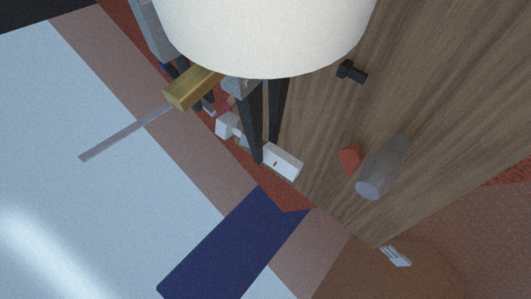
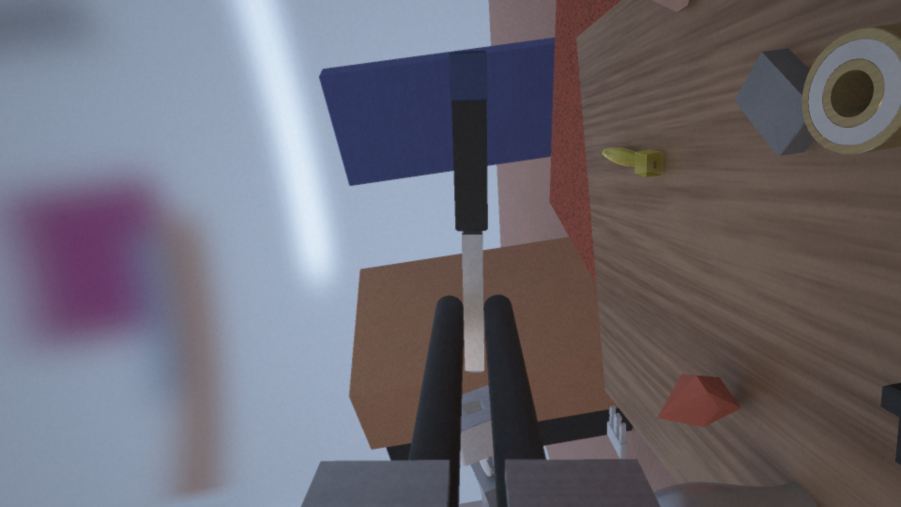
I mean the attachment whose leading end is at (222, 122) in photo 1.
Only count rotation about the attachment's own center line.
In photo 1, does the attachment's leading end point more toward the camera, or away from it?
Away
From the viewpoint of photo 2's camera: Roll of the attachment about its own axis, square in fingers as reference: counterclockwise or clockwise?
Counterclockwise
